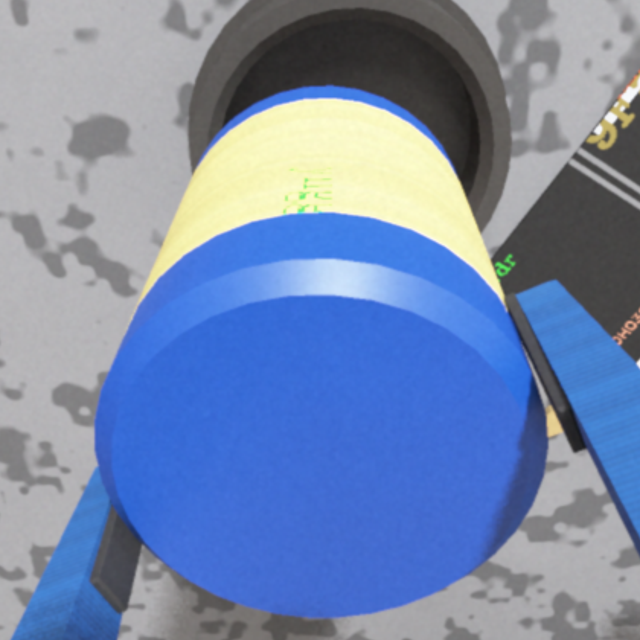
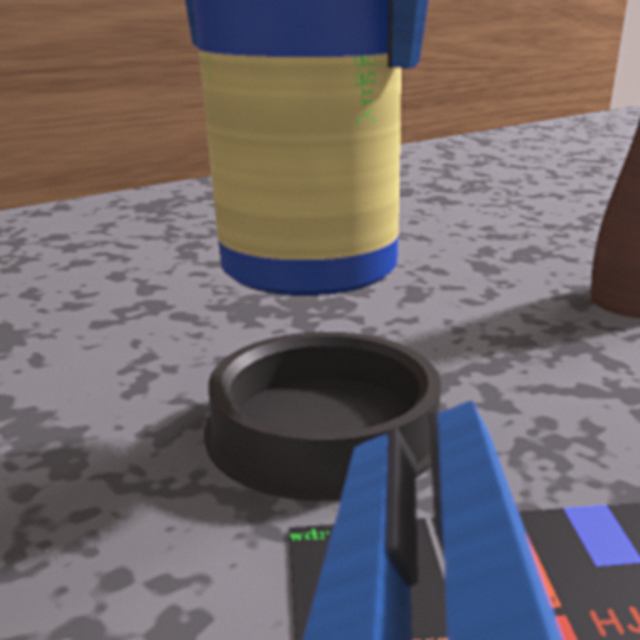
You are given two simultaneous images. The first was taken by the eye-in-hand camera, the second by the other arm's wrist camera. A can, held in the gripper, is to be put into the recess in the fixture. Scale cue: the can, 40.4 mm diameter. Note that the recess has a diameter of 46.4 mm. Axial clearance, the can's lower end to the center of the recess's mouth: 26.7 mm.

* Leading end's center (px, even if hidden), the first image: (323, 223)
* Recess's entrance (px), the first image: (349, 162)
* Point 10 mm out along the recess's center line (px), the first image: (352, 181)
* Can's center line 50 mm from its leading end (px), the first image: (319, 426)
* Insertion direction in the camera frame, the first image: [0.02, -0.53, 0.85]
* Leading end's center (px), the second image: (310, 268)
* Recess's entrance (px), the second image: (325, 378)
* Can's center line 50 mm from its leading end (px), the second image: (299, 27)
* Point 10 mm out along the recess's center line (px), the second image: (325, 341)
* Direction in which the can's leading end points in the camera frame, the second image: [-0.01, 0.87, 0.48]
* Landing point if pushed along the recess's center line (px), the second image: (312, 371)
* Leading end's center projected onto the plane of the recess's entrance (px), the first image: (321, 165)
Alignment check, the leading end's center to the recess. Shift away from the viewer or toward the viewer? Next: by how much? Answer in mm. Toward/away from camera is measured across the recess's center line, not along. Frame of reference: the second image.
Toward, 4 mm
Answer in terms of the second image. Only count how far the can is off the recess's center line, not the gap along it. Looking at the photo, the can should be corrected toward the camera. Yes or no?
Yes
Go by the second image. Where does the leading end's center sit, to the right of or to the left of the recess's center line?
Left
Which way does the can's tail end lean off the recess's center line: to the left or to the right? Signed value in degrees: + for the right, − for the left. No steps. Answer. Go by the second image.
-1
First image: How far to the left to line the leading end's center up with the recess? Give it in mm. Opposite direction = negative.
-5
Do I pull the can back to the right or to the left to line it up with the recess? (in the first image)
right
